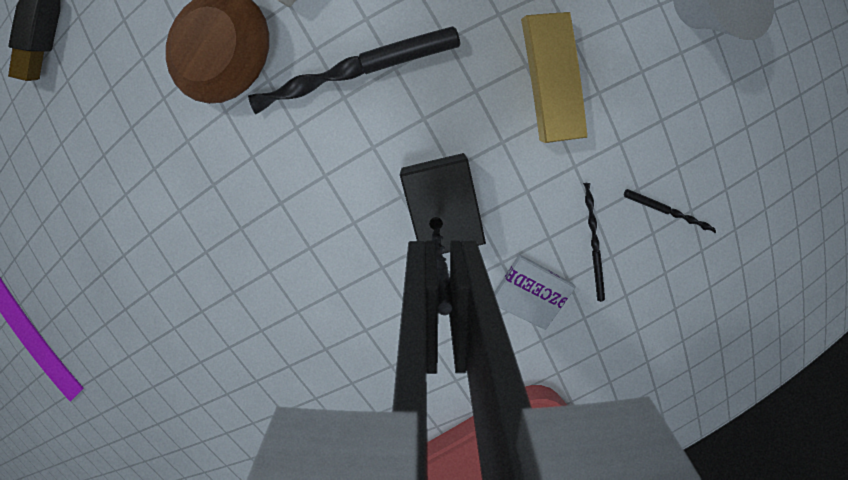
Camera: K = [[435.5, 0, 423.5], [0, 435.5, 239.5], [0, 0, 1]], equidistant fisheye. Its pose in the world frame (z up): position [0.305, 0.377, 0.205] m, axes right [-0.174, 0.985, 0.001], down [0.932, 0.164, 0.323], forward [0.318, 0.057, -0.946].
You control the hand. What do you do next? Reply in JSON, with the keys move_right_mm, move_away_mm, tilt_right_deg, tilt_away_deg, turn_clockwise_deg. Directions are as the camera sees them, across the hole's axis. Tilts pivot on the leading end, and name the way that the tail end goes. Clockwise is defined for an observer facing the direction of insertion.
{"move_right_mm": 0.0, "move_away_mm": 0.4, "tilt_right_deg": 0, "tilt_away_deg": 0, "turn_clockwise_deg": 0}
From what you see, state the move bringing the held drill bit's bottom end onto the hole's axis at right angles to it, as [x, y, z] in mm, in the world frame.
[0.4, 0.1, 0.0]
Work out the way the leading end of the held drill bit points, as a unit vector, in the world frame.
[0.00, 0.00, -1.00]
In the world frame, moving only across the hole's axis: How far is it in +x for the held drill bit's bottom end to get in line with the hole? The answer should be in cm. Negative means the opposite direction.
0.04
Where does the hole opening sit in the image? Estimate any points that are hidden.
(436, 223)
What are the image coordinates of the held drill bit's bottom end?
(437, 232)
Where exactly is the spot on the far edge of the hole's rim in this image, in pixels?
(436, 230)
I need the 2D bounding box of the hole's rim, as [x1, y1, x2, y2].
[429, 217, 442, 230]
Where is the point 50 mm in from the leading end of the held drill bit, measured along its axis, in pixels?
(444, 300)
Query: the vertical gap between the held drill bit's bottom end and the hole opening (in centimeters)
1.13 cm
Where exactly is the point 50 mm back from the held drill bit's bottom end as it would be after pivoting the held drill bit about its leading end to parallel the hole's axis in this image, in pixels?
(443, 300)
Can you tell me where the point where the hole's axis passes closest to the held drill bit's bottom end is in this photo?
(436, 233)
